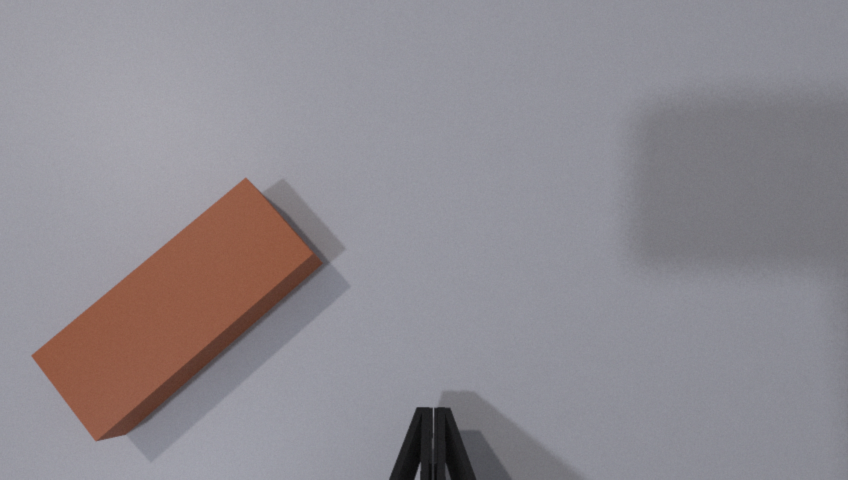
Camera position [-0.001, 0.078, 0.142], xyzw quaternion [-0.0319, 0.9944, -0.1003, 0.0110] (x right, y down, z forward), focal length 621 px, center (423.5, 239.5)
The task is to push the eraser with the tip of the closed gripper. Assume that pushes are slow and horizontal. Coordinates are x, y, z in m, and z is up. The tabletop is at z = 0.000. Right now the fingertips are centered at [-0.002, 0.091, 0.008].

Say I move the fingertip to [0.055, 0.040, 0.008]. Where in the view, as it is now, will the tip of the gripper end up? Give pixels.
[200, 180]

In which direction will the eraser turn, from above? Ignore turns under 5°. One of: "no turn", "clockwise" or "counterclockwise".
counterclockwise
